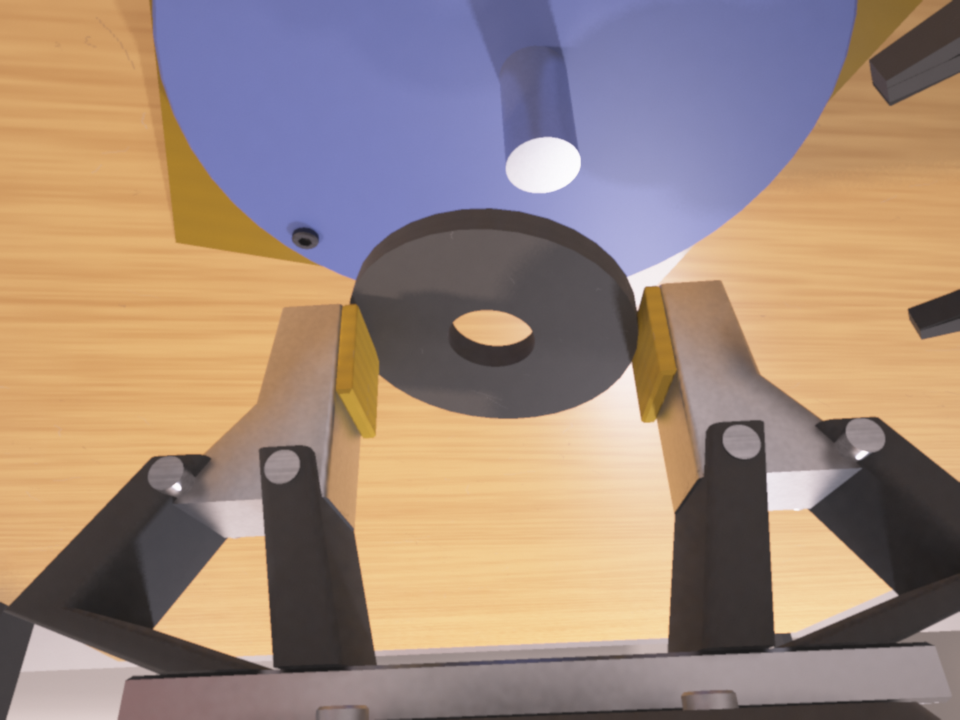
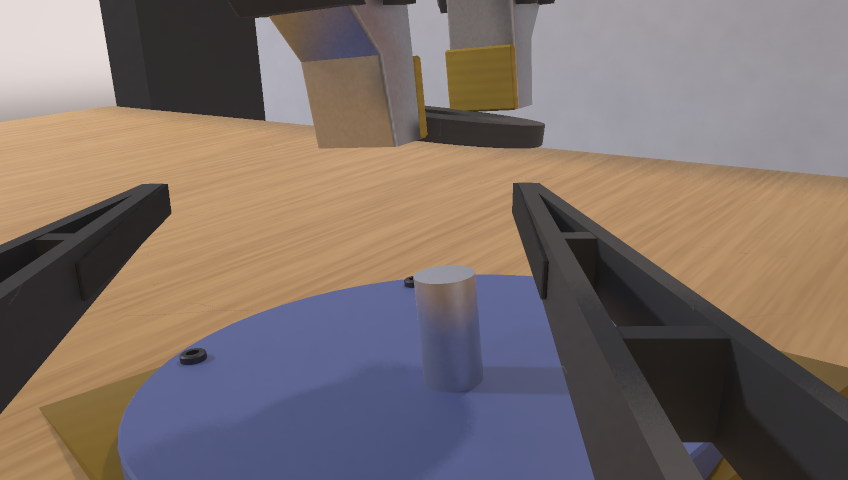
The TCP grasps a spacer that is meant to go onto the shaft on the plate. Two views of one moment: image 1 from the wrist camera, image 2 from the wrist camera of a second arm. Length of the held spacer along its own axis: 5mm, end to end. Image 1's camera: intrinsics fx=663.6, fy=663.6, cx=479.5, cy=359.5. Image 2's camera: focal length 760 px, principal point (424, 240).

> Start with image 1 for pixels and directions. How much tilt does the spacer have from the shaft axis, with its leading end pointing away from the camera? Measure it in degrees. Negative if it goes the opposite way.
9

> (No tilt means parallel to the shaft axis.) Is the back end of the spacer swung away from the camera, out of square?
No

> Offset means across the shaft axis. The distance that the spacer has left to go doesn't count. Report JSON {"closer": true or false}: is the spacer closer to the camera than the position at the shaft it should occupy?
{"closer": false}

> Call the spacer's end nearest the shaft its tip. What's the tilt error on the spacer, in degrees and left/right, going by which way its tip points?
7° right

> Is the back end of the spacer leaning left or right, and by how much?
Left, 7°
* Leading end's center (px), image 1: (493, 318)
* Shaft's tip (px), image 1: (542, 166)
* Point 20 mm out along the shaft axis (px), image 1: (552, 254)
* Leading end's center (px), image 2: (437, 133)
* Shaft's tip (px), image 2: (444, 274)
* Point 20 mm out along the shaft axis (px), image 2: (435, 182)
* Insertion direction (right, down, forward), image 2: [0.09, 0.96, 0.25]
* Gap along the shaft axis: 28.9 mm
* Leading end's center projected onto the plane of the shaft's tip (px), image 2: (448, 259)
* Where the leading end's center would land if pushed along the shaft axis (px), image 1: (486, 187)
